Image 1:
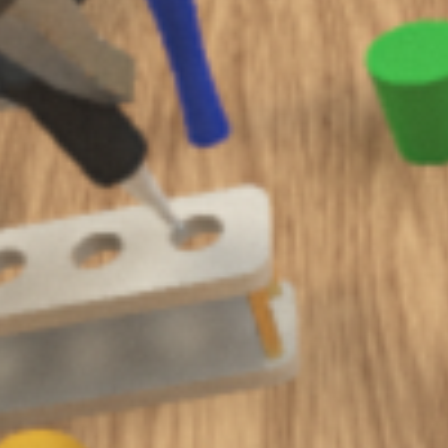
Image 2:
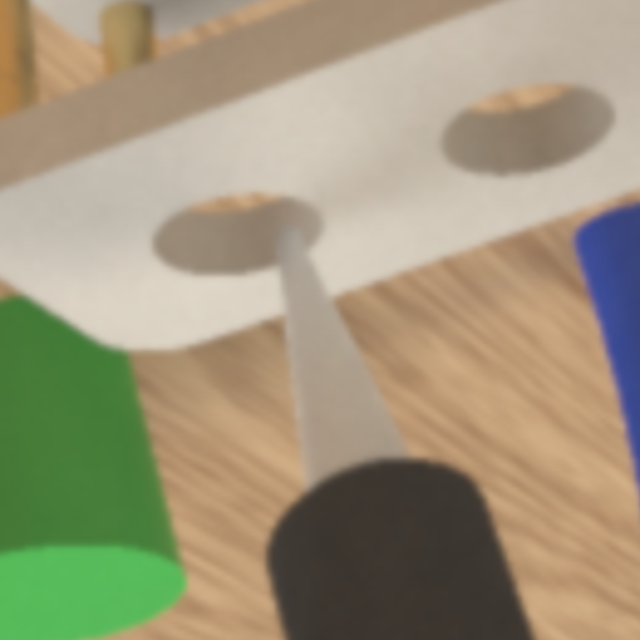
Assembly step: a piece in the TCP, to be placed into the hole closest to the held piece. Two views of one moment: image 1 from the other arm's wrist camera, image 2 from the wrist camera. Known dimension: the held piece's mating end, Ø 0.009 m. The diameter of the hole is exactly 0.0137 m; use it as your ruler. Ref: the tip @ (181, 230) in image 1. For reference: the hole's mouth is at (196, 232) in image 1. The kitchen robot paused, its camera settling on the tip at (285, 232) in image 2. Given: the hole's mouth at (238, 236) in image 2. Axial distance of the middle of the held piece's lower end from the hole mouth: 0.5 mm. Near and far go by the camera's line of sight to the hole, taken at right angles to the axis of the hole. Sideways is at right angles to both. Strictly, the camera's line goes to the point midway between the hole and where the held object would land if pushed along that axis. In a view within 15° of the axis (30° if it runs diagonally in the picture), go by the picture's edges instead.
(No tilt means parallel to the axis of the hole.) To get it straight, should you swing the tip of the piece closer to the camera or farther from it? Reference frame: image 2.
closer
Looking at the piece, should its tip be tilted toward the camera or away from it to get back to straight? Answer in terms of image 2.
toward
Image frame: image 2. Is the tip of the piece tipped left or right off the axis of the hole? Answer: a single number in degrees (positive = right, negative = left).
-6
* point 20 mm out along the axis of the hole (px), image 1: (175, 167)
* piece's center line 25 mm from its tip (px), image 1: (132, 174)
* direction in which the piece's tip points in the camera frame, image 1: [0.29, 0.53, 0.79]
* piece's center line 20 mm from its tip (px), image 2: (340, 412)
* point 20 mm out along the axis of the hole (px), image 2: (270, 470)
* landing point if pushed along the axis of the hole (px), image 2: (284, 227)
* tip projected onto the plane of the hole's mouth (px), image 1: (182, 231)
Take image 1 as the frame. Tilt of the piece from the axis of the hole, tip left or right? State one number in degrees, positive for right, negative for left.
16
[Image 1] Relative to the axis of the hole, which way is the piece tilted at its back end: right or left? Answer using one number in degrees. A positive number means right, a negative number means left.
-16
